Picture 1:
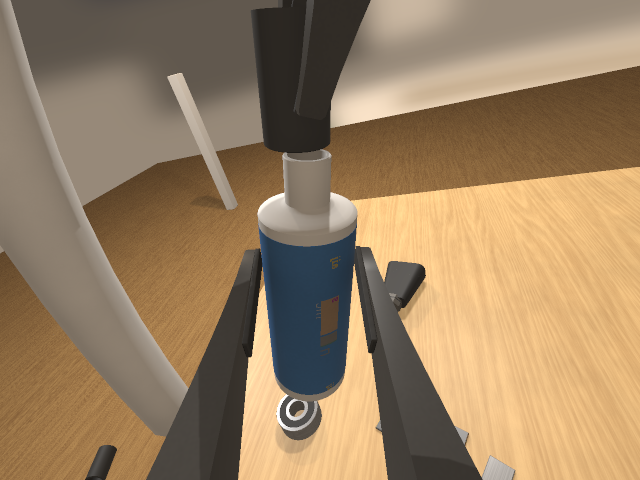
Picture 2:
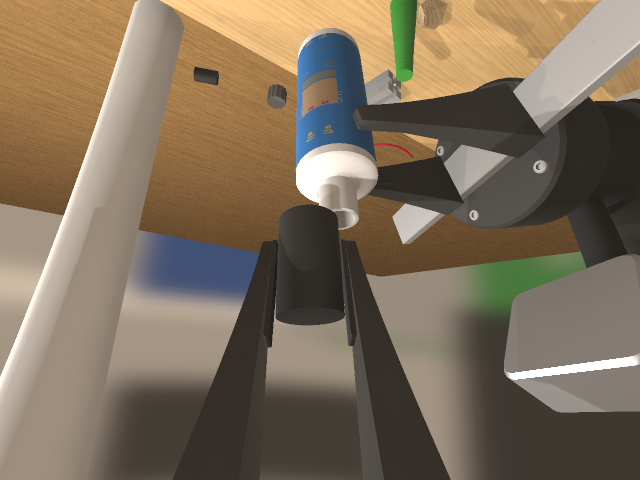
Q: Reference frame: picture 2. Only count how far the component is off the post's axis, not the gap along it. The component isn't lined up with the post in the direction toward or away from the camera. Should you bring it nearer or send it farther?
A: Farther

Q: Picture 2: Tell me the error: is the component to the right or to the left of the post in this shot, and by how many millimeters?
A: To the left, 9.5 millimeters

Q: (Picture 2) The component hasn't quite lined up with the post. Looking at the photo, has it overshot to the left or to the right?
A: It has overshot to the left.
